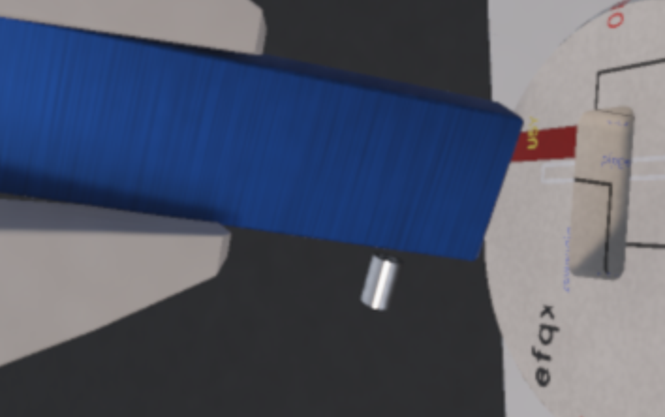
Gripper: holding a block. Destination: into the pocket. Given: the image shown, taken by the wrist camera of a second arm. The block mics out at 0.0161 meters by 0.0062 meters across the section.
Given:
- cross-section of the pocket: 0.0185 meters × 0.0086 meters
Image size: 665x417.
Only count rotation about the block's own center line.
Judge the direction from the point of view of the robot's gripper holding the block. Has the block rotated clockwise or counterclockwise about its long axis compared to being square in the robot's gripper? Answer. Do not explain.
clockwise
